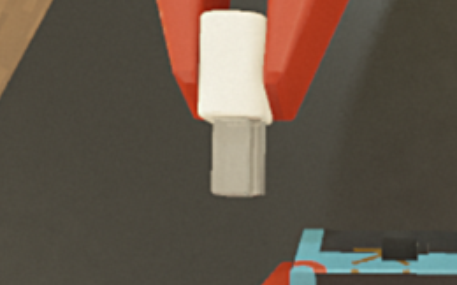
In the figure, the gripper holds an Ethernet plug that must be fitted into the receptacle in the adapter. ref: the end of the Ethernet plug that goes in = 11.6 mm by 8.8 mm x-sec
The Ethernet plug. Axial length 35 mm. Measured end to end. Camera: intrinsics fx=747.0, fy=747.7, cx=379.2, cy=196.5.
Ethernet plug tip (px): (234, 194)
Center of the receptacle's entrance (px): (399, 248)
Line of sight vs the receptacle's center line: 67°
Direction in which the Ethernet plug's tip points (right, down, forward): [-0.01, 1.00, -0.03]
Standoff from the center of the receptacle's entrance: 11.7 mm
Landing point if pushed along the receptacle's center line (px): (238, 248)
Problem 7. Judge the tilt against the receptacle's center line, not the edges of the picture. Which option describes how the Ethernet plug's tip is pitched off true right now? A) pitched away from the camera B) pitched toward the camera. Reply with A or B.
B
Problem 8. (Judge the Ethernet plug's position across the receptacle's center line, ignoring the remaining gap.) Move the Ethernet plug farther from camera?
No
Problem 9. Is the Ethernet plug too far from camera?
Yes
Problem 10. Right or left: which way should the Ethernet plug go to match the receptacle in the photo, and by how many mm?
Right, 33.2 mm
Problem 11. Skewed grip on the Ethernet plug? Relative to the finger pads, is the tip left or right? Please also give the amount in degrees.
0°
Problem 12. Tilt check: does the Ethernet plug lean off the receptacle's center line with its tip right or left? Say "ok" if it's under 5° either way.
ok
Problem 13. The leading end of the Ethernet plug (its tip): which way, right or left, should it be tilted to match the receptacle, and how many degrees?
Right, 2°
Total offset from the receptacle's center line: 33.3 mm
